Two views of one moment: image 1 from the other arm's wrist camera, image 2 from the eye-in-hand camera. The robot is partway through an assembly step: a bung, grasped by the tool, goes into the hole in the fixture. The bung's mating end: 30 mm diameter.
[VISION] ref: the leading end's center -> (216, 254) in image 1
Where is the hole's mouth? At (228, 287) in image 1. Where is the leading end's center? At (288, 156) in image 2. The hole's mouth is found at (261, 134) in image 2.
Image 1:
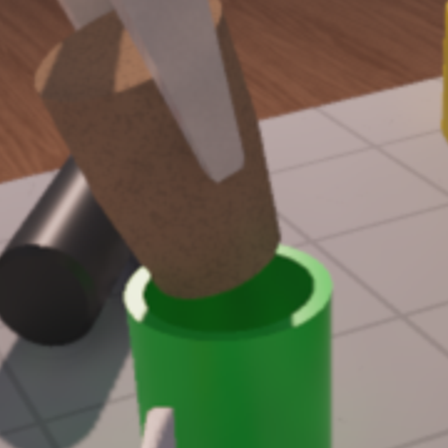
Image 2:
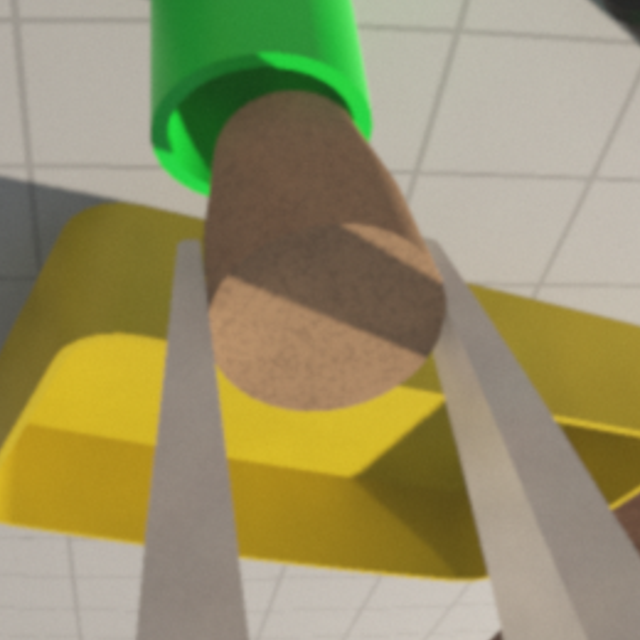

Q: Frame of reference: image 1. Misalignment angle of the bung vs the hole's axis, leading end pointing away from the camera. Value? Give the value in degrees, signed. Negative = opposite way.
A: 6

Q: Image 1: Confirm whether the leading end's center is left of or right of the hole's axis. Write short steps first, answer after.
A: Leading end at (216, 254), hole at (228, 287)
Gap along the axis ≈ 4.8 mm
Pushed straight in, it lands at (218, 278)
Its miss has a component of 9.3 px left
Scale that way ≈ 5.63 px/mm
Offset = 9.3 / 5.63 = 1.7 mm
Answer: Left

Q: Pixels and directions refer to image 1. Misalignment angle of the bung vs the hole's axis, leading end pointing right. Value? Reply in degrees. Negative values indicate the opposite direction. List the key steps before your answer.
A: Leading end at (216, 254)
30 mm back along its center line: (154, 109)
If it were straight, that would be at (206, 90)
The difference has a component of 52.6 px left
At about 6.13 px/mm, that's 52.6 / 6.13 = 8.6 mm
Its rear end leans asin(8.6 / 30) = 17° that way, so its leading end points right
Answer: 17

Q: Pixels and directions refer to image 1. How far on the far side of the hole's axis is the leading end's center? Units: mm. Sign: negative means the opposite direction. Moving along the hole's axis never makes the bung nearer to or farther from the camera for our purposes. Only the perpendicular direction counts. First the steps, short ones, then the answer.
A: Image 1: leading end at (216, 254), hole at (228, 287)
Image 2: leading end at (288, 156), hole at (261, 134)
Let g be the gap along the axis, d the offset away from image 1's camera, and s the offset to the right in image 1
s ≈ -1.7 mm
In image 1 it looks 6.0 mm out along the axis: 0.88 g + 0.48 d = 6.0
In image 2 it looks 3.9 mm across the axis (right is positive): 0.85 d - 0.52 s = 3.9
Solving: g = 4.9 mm, d = 3.5 mm
Answer: 3.5

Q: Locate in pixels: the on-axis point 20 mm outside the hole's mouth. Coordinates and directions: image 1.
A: (221, 182)

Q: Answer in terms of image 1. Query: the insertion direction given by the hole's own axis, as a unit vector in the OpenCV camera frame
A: [0.09, 0.81, 0.58]

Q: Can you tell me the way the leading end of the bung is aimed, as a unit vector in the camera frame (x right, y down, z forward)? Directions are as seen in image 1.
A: [0.37, 0.70, 0.61]

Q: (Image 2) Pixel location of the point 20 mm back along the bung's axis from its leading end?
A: (305, 227)

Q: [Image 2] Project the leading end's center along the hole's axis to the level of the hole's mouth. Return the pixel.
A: (285, 134)
